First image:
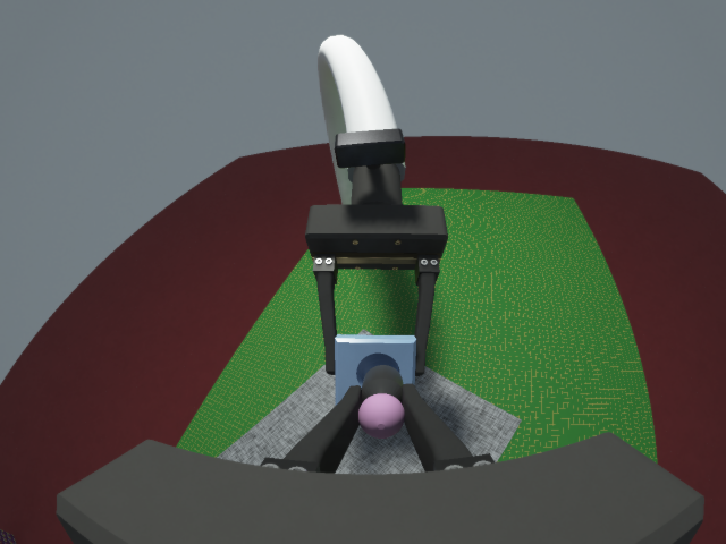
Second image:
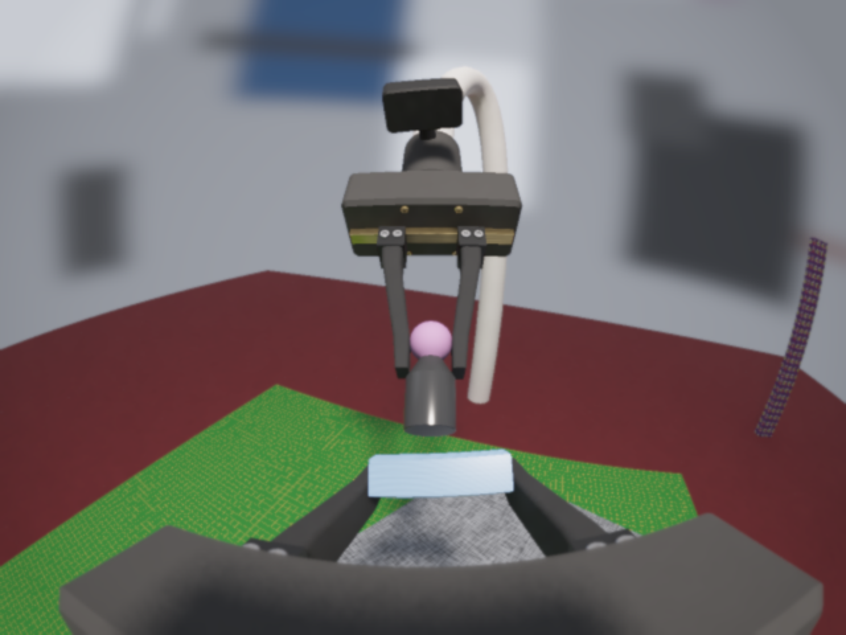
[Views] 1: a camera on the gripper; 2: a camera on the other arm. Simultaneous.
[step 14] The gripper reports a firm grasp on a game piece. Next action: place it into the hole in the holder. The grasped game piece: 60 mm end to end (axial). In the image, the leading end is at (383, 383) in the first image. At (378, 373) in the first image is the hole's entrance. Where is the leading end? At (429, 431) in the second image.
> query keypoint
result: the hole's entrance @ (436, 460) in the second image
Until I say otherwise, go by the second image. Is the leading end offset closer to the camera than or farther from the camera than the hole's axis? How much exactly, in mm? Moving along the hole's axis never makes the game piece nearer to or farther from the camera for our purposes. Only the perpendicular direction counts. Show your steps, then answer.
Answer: The second image: leading end at (429, 431), hole at (436, 460)
The first image: leading end at (383, 383), hole at (378, 373)
Let g be the gap along the axis, d the offset away from the second image's camera, and s the offset to the right in the second image
s ≈ -2.9 mm
In the second image it looks 14.2 mm out along the axis: 0.99 g - 0.12 d = 14.2
In the first image it looks 6.3 mm out along the axis: 0.3 g + 0.96 d + 0.01 s = 6.3
Solving: g = 14.6 mm, d = 2.0 mm
Answer: 2.0 mm farther
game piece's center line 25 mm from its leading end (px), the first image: (382, 398)
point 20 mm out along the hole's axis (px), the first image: (378, 383)
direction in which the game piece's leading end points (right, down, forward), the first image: [0.08, 0.03, 1.00]
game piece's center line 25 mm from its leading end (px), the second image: (430, 383)
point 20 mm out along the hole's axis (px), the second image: (435, 419)
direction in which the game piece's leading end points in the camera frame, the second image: [-0.02, 0.85, -0.53]
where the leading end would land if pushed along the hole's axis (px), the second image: (430, 461)
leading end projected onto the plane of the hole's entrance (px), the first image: (382, 376)
